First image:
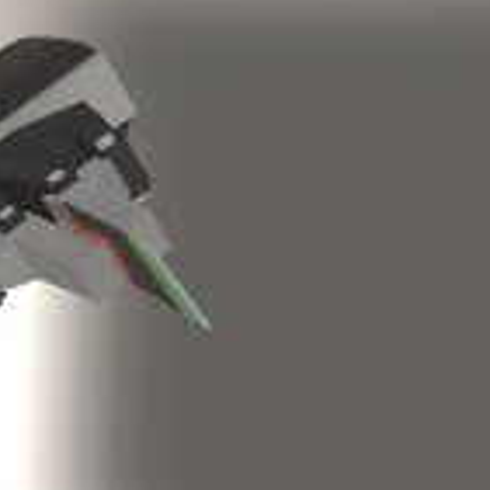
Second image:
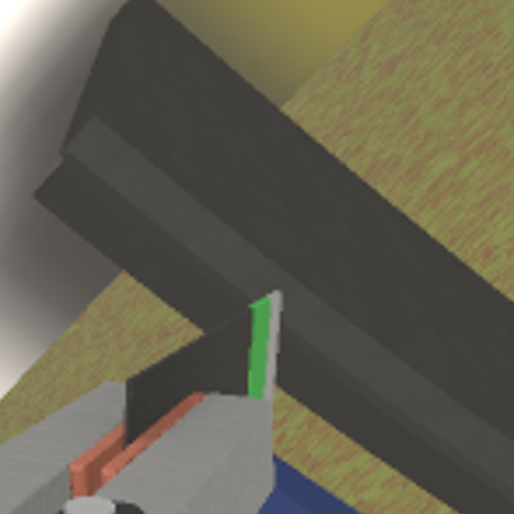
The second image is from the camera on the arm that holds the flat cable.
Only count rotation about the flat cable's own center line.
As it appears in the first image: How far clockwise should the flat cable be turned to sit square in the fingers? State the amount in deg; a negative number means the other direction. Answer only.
6
